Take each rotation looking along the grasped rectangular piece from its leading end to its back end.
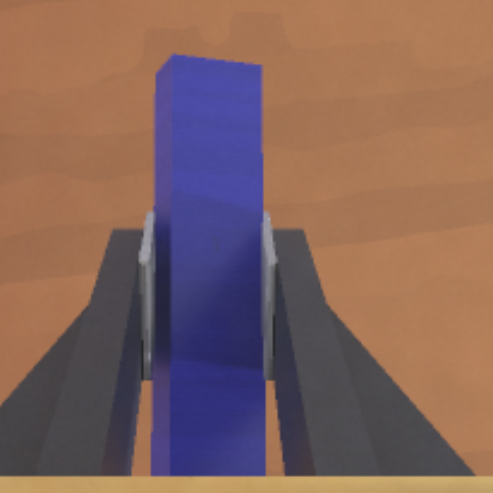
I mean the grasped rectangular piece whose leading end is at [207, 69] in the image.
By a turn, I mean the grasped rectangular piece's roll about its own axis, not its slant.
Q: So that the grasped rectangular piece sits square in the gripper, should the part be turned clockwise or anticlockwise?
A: Clockwise

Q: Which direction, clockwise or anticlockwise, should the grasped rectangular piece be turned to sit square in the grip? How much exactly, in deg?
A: Clockwise, 19.1 degrees

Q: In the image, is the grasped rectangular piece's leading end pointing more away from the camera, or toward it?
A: Away
